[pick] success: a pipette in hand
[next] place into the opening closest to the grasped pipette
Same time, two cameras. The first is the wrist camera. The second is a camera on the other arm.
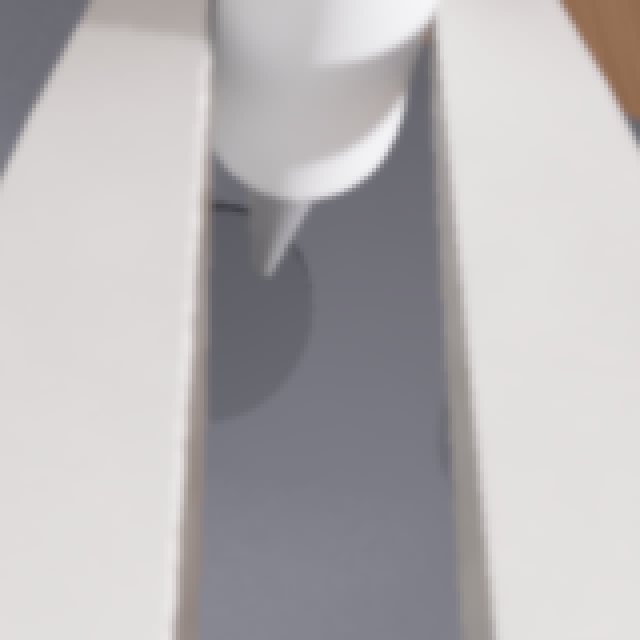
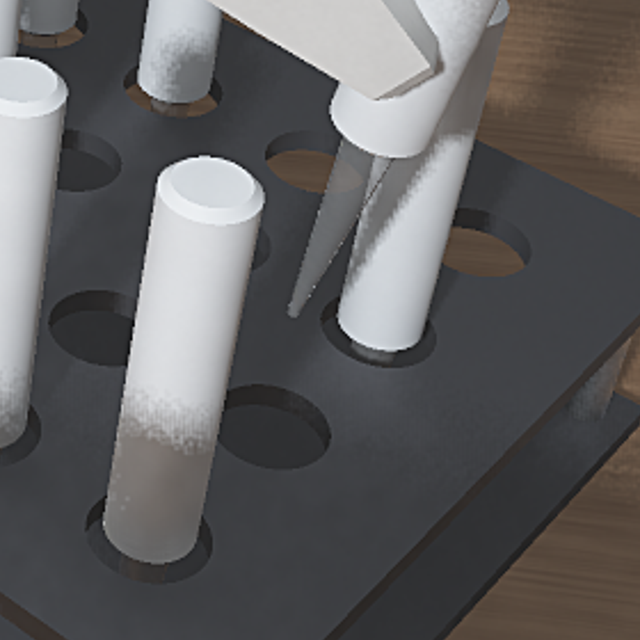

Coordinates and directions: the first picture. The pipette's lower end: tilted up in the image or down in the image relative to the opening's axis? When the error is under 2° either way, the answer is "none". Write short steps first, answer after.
Lower end at (263, 267)
30 mm back along its center line: (305, 81)
If it were straight, that would be at (245, 183)
The difference has a component of 104.7 px up in the image
At about 22.29 px/mm, that's 104.7 / 22.29 = 4.7 mm
Its upper end leans asin(4.7 / 30) = 9° that way, so its lower end points down in the image
=> Down
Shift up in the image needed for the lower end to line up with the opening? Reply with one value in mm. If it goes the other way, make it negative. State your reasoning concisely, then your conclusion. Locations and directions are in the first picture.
Lower end at (263, 267), opening at (208, 310)
Gap along the axis ≈ 19.4 mm
Pushed straight in, it lands at (271, 307)
Its miss has a component of 3.8 px up in the image
Scale that way ≈ 17.22 px/mm
Offset = 3.8 / 17.22 = 0.2 mm
=> -0.2
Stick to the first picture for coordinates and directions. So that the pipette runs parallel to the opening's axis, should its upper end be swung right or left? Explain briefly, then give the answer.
Lower end at (263, 267)
30 mm back along its center line: (305, 81)
If it were straight, that would be at (245, 183)
The difference has a component of 53.4 px right
At about 21.69 px/mm, that's 53.4 / 21.69 = 2.5 mm
Its upper end leans asin(2.5 / 30) = 5° that way, so its lower end points left
=> Left
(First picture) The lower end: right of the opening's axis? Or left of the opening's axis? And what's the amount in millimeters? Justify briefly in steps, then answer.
Lower end at (263, 267), opening at (208, 310)
Gap along the axis ≈ 19.4 mm
Pushed straight in, it lands at (271, 307)
Its miss has a component of 62.8 px right
Scale that way ≈ 16.32 px/mm
Offset = 62.8 / 16.32 = 3.8 mm
=> 3.8 mm right
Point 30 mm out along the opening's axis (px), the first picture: (183, 244)
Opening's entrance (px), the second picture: (270, 426)
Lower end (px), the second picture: (292, 312)
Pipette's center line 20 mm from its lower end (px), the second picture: (355, 176)
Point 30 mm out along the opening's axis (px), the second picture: (317, 208)
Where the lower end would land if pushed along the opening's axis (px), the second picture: (262, 449)
